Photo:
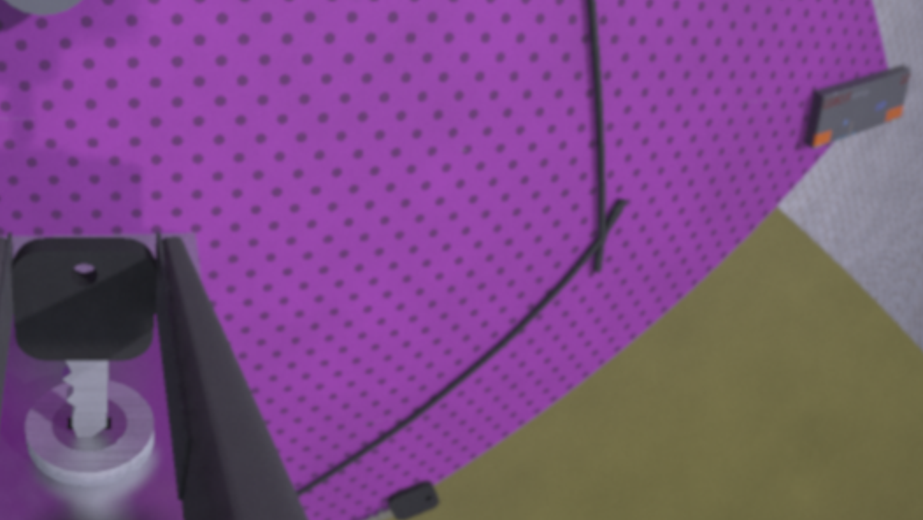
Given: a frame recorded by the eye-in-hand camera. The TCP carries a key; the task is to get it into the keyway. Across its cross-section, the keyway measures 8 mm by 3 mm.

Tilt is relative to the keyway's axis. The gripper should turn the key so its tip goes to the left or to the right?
So the tip goes to the right.

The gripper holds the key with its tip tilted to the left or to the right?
The tip is tilted to the left.

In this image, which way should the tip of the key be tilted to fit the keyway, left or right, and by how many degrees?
Right, 3 degrees

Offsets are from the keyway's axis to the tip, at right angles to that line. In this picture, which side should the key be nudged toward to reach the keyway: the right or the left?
It should be nudged toward the right.

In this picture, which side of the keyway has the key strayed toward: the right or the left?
It has strayed toward the left.

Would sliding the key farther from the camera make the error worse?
No
